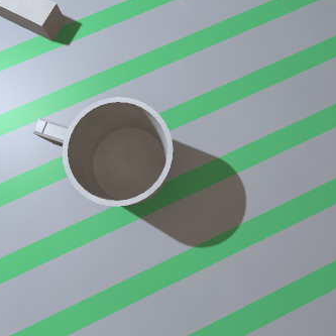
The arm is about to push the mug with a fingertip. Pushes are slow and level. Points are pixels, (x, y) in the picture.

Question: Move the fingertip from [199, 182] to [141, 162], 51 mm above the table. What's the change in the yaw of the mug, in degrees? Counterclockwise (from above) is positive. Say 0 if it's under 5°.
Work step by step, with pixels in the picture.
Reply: In the picture, it goes mostly left.
The center of mass is at [118, 156]. Projected to the push's height, it's at [114, 153].
The push's line passes through the center of mass.
Pushing left, through the center of mass, slides it with almost no turn.
Answer: 0
